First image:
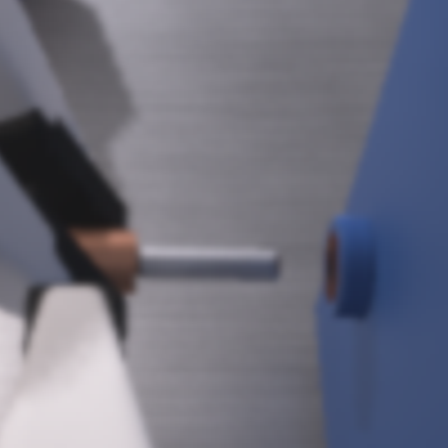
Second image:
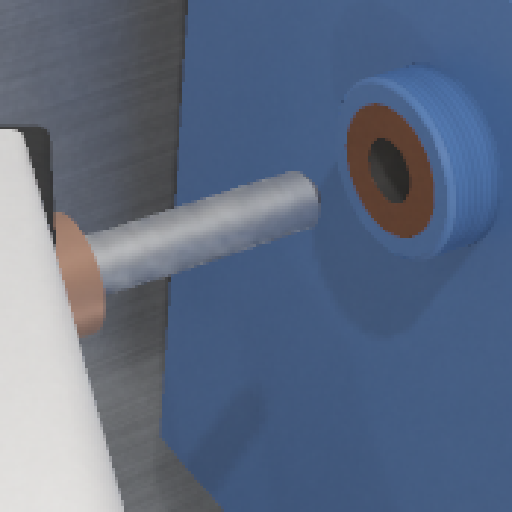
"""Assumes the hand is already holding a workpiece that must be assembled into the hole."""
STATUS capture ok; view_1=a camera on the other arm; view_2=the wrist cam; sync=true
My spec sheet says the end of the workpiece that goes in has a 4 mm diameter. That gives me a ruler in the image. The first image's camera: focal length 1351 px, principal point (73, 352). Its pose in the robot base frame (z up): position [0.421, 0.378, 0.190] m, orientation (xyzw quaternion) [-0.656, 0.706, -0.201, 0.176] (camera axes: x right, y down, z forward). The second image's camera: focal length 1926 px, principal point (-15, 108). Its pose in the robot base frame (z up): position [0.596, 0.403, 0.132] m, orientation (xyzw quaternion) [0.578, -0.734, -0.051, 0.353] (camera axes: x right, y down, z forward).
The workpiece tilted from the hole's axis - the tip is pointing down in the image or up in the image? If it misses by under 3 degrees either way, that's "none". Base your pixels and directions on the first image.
none
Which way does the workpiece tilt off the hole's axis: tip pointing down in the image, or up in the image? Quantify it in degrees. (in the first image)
0.0 degrees
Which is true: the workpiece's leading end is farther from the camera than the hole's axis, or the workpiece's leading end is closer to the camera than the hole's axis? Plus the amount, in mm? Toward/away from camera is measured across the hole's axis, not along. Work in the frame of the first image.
0 mm
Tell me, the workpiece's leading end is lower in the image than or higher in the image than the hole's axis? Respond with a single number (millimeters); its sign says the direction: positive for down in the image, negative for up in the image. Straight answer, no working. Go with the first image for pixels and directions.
0
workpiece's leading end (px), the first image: (278, 266)
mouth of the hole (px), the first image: (331, 267)
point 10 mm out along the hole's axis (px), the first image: (252, 265)
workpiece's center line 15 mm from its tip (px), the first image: (159, 263)
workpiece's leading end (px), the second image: (308, 197)
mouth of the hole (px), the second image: (389, 170)
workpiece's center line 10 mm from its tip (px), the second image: (180, 238)
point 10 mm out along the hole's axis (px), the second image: (266, 210)
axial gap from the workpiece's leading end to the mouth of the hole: 7 mm
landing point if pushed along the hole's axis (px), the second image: (389, 170)
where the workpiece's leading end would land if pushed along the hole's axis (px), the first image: (331, 267)
